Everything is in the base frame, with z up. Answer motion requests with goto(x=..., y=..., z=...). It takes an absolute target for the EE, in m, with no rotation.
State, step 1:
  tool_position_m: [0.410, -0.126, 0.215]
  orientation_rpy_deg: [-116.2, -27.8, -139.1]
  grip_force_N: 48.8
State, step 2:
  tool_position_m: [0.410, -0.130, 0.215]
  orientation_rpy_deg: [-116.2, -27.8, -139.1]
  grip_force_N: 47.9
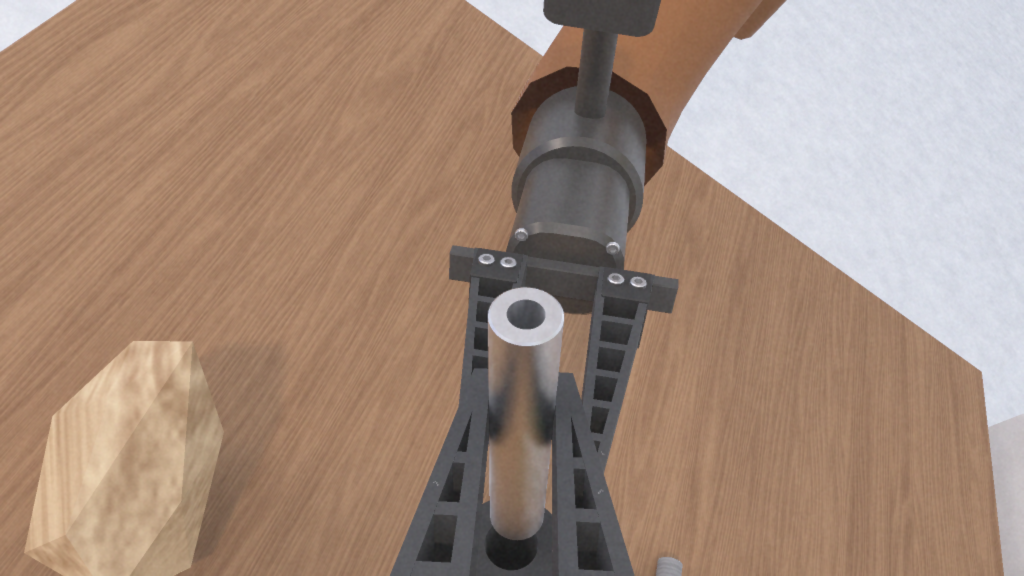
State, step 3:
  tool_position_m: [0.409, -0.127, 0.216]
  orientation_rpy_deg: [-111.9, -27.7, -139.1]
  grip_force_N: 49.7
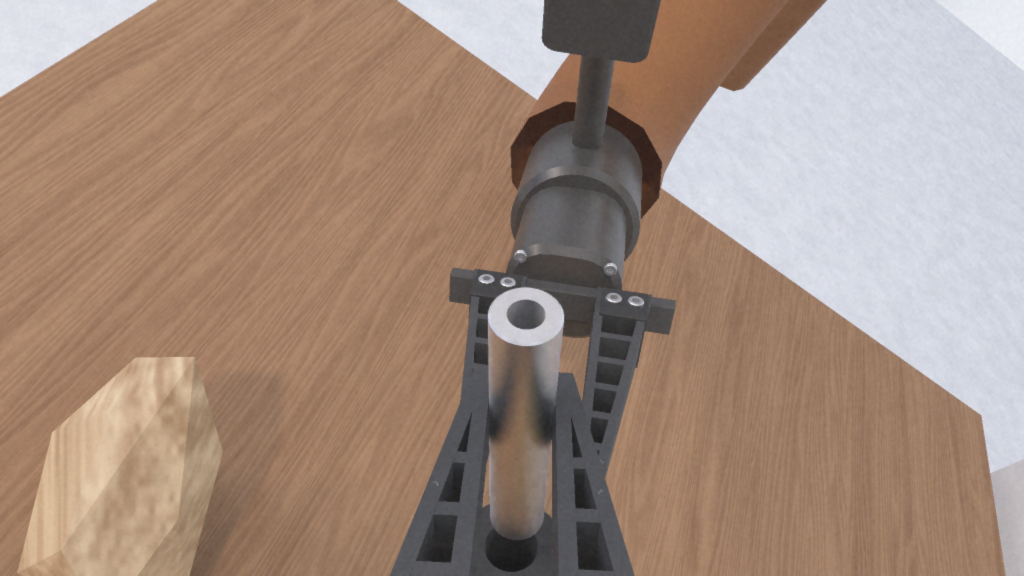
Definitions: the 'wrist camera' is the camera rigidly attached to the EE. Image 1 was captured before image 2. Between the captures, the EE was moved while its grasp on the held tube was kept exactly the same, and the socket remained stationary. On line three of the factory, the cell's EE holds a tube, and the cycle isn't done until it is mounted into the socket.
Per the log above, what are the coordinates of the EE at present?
[0.409, -0.127, 0.216]
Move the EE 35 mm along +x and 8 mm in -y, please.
goto(x=0.444, y=-0.135, z=0.216)
